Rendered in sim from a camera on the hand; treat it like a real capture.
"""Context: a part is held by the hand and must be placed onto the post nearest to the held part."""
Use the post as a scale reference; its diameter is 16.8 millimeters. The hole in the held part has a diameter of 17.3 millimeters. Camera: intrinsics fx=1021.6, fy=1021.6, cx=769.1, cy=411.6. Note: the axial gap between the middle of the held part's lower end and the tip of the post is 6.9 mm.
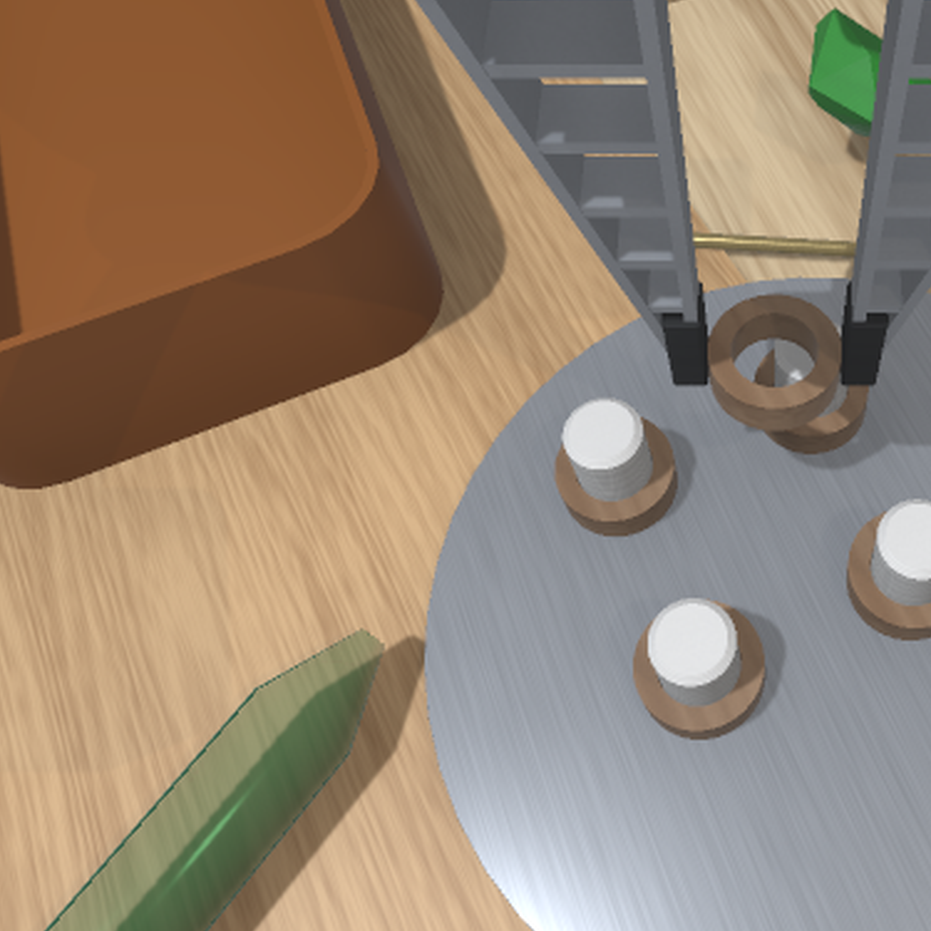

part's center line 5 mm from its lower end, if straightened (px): (774, 361)
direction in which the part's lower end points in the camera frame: [0.00, 0.48, 0.88]
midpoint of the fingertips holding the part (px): (774, 365)

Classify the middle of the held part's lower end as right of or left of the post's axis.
left

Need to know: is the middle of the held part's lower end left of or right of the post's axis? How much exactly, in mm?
left, 8.0 mm
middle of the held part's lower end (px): (774, 374)
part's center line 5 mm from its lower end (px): (774, 361)

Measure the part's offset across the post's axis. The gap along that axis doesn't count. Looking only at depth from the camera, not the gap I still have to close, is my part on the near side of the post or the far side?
It's on the near side.

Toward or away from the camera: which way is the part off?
Toward the camera
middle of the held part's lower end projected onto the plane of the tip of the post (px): (774, 390)
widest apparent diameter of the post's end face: 63 px
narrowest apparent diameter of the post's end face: 53 px
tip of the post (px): (812, 345)
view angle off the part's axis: 31.0°

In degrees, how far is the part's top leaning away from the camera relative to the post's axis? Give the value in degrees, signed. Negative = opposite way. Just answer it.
0.5
